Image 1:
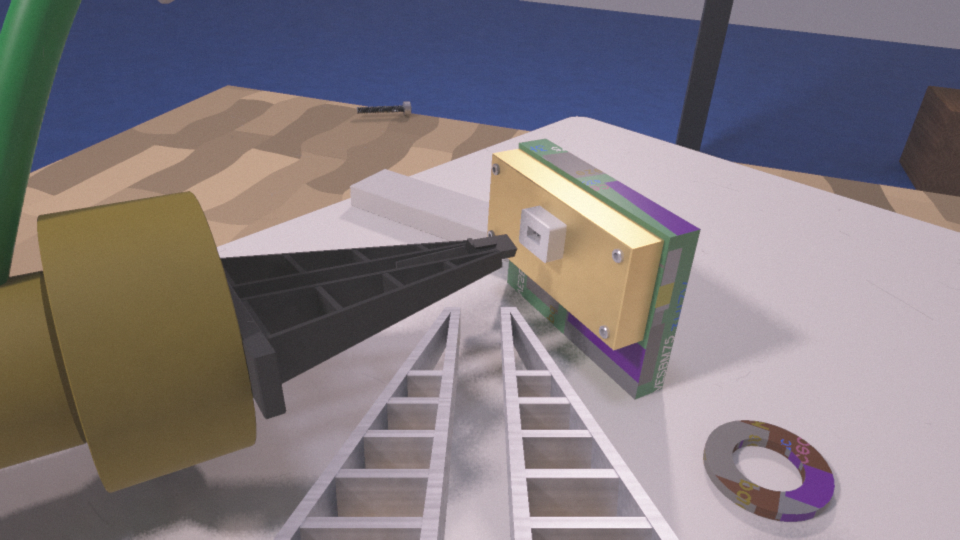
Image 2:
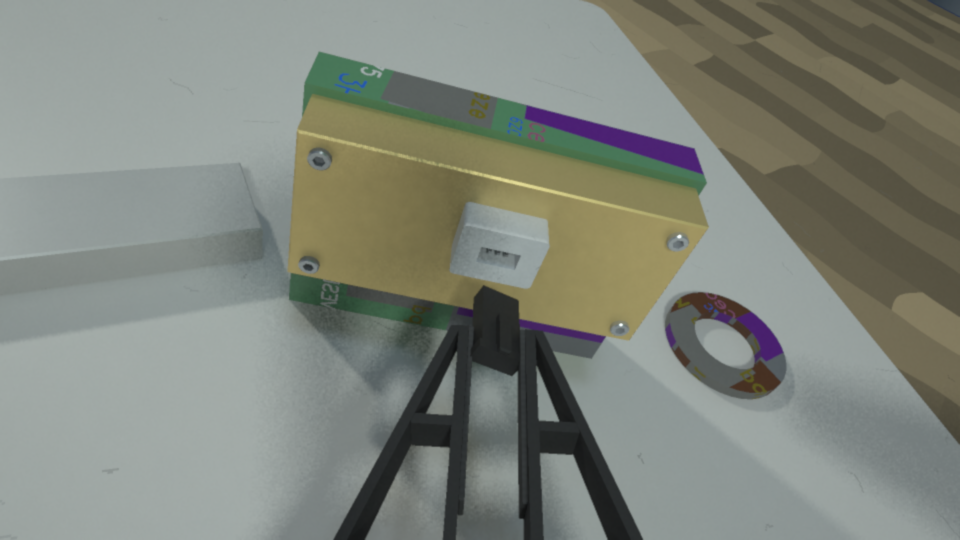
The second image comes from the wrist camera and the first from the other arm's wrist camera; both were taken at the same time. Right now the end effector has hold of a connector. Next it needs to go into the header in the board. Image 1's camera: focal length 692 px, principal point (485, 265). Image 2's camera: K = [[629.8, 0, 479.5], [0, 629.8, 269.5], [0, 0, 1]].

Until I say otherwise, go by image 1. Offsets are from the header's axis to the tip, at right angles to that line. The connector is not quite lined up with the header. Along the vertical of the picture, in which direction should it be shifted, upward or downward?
Upward
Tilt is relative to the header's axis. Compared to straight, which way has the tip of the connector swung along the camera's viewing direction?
Away from the camera
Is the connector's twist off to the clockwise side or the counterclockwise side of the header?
clockwise
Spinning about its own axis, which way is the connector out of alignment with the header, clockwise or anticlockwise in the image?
It's out clockwise.
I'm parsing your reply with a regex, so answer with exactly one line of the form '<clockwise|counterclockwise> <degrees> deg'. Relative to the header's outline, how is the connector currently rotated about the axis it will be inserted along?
clockwise 15 deg
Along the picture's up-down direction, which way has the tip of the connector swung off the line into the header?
Downward
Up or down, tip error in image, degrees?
Down 3°
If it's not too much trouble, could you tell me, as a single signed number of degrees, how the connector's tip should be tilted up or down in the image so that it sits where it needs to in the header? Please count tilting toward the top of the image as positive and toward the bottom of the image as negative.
+3°
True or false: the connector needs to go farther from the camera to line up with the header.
False
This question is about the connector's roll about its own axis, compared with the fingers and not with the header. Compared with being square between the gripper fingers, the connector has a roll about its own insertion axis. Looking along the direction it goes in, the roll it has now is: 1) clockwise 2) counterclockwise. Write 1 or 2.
1
